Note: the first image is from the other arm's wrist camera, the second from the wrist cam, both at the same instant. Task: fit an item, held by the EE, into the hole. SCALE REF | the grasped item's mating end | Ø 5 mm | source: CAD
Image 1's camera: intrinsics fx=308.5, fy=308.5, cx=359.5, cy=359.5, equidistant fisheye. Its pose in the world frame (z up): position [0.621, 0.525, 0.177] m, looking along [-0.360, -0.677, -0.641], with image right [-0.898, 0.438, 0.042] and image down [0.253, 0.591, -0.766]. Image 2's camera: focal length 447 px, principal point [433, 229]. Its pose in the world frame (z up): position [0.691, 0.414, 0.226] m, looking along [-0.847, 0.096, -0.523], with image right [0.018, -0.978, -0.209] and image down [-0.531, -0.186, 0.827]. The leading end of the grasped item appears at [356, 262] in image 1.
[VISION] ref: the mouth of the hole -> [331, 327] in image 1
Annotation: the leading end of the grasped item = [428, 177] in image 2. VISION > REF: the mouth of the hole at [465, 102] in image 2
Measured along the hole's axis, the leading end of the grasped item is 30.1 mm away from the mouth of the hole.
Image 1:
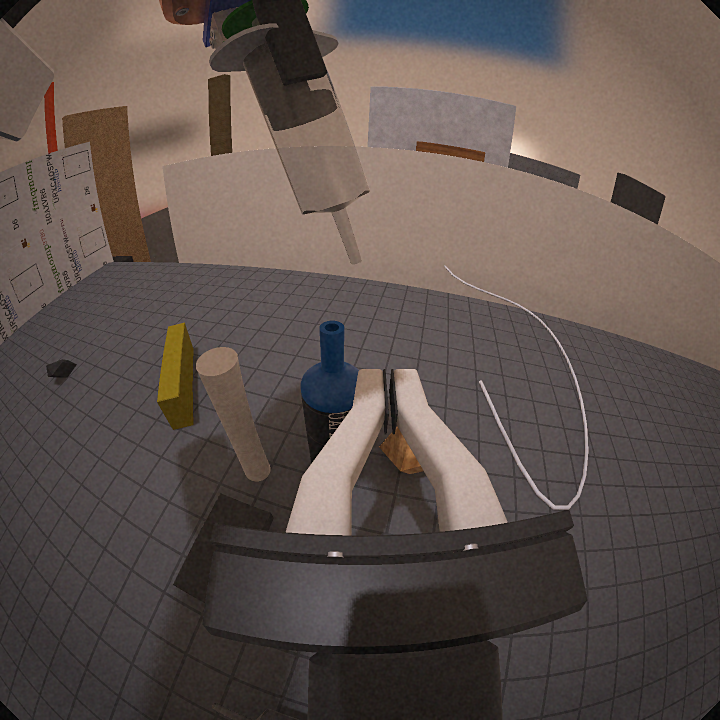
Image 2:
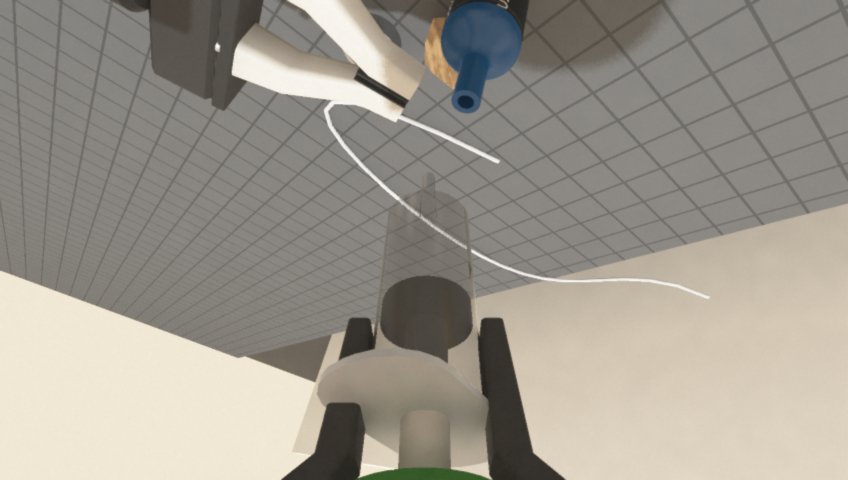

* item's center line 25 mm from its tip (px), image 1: [333, 195]
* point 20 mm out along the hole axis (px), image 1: [331, 283]
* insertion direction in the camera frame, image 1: [-0.04, 0.77, 0.64]
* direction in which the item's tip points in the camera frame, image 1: [0.30, 0.76, 0.57]
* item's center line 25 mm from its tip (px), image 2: [427, 228]
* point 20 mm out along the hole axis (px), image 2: [455, 143]
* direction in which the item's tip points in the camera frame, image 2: [0.00, -0.66, 0.75]
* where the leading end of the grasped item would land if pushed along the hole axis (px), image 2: [446, 113]
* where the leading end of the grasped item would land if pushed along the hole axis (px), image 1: [353, 332]
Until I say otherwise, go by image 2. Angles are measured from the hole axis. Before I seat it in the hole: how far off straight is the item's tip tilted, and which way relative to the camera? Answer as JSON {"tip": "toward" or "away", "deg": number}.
{"tip": "away", "deg": 18}
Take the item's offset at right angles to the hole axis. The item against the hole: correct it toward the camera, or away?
toward the camera
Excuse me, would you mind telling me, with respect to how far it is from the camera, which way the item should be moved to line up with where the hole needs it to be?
Nearer the camera
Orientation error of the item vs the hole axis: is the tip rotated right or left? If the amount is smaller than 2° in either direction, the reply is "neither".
left
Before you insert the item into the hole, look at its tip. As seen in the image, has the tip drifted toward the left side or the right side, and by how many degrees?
The left side, 9 degrees
